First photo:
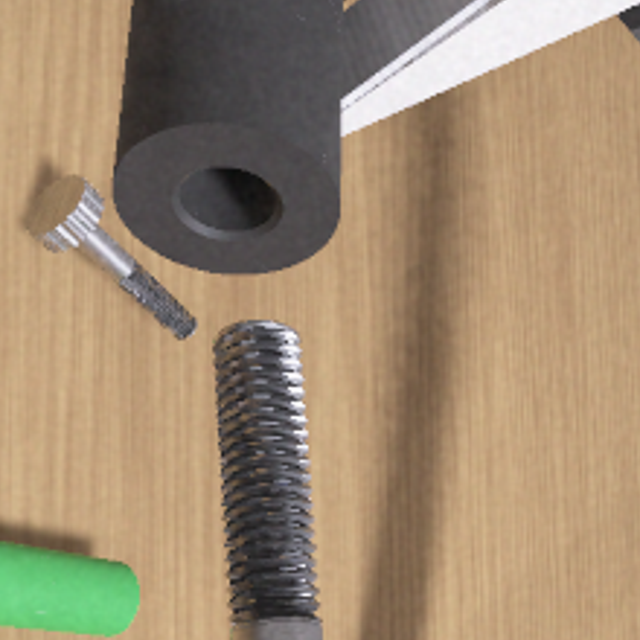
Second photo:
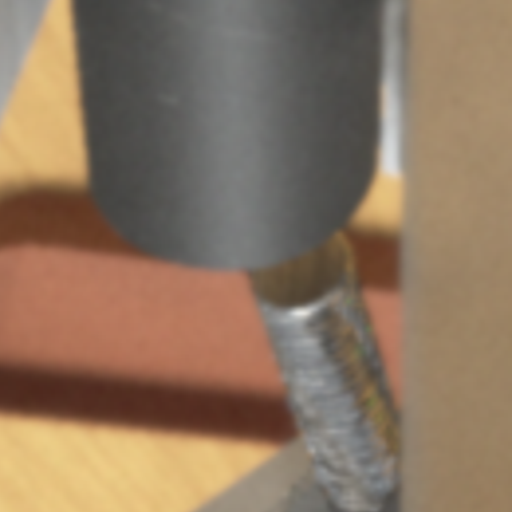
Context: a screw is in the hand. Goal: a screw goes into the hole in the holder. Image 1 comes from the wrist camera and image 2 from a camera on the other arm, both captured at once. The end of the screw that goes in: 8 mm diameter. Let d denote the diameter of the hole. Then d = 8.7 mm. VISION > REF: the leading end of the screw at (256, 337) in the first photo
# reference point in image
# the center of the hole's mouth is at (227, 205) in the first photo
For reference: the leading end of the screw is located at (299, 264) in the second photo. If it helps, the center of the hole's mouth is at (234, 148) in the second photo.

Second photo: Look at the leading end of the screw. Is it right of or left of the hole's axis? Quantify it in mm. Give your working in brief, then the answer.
Tip at (299, 264), hole at (234, 148)
Gap along the axis ≈ 11.8 mm
Pushed straight in, it lands at (298, 152)
Its miss has a component of 64.3 px right
Scale that way ≈ 14.42 px/mm
Offset = 64.3 / 14.42 = 4.5 mm
So: right, 4.5 mm
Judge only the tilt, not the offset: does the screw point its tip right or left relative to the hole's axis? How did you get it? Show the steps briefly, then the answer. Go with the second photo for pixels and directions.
Tip at (299, 264)
30 mm back along its center line: (372, 490)
If it were straight, that would be at (300, 504)
The difference has a component of 71.9 px right
At about 12.09 px/mm, that's 71.9 / 12.09 = 5.9 mm
Its back end leans asin(5.9 / 30) = 11° that way, so its tip points left
So: left
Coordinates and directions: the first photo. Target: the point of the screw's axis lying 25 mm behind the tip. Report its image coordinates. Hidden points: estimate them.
(274, 611)
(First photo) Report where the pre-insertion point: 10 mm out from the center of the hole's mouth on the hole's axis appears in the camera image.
(222, 296)
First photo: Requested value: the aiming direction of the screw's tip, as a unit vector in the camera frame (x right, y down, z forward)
[-0.10, -0.96, 0.25]
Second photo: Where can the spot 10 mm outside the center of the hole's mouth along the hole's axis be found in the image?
(237, 244)
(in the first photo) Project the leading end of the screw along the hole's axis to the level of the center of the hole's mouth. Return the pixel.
(261, 231)
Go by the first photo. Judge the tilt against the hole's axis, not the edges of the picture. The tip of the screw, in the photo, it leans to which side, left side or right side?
left
